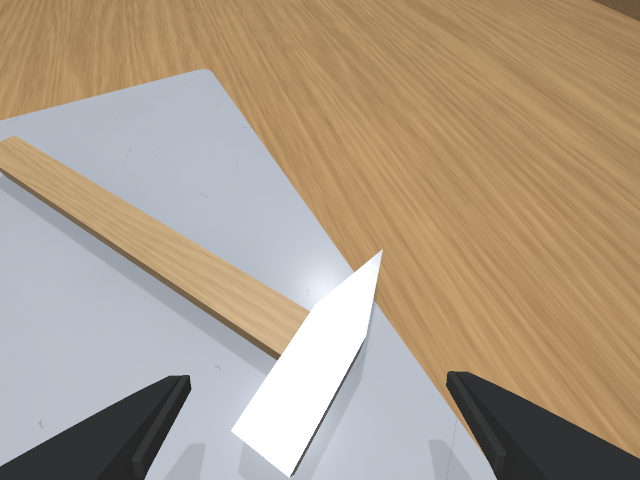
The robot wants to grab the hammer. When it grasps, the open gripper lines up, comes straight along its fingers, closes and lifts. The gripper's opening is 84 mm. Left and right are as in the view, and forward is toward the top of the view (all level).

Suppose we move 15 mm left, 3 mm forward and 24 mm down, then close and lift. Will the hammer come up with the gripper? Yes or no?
Yes

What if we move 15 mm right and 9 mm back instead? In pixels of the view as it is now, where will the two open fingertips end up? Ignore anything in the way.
[233, 412] and [501, 408]

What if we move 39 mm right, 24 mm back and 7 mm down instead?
[308, 471] and [583, 466]

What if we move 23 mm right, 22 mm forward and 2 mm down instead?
[268, 318] and [491, 316]
